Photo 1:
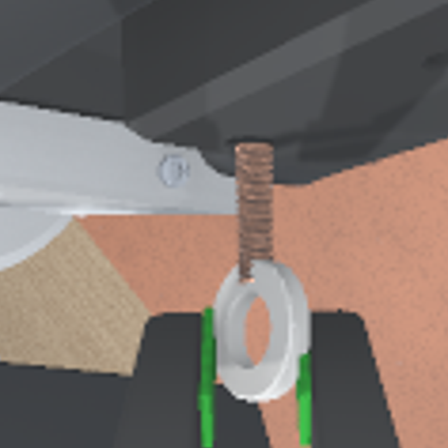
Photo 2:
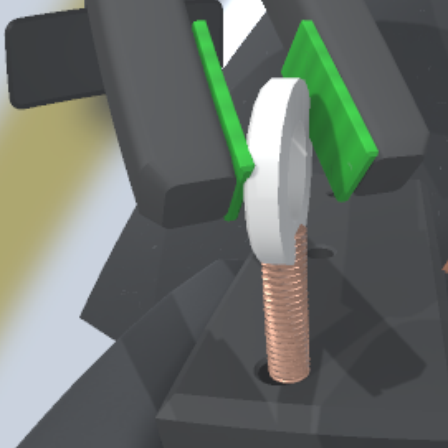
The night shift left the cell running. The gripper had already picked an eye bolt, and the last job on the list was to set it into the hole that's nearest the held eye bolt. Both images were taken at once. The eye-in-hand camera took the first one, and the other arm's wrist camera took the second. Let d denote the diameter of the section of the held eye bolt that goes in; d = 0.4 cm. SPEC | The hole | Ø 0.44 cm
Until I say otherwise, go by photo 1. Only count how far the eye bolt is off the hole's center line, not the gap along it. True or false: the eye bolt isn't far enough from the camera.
False
